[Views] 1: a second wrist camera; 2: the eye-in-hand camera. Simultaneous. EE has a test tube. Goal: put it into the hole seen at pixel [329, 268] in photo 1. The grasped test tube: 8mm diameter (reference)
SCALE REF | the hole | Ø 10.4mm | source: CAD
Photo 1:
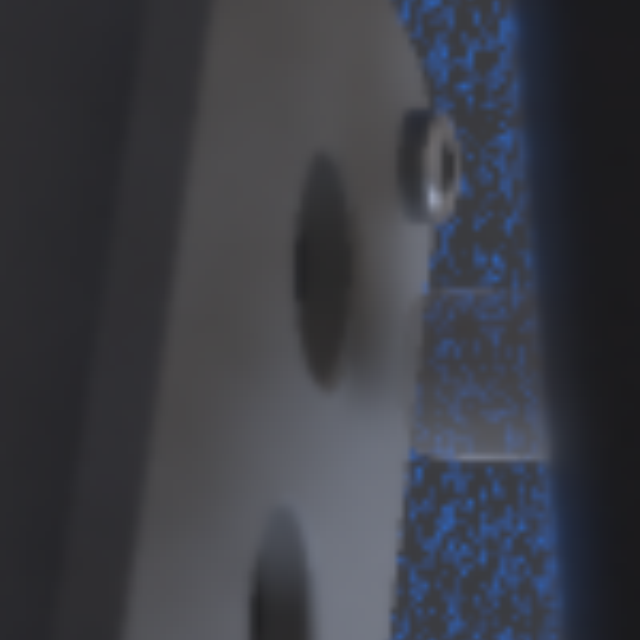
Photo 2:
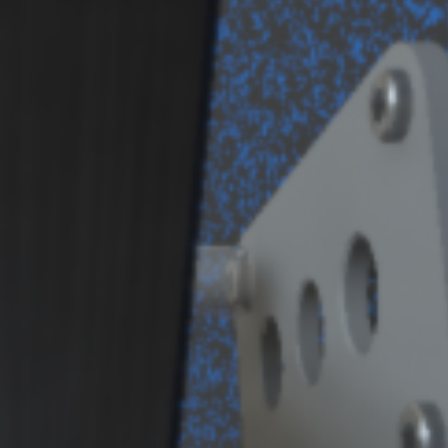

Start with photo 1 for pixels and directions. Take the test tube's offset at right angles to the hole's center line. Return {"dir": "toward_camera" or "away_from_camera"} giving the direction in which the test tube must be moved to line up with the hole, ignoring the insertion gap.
{"dir": "toward_camera"}

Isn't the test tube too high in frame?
No

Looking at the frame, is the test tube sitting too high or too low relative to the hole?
Too low

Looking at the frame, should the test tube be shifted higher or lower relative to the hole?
Higher
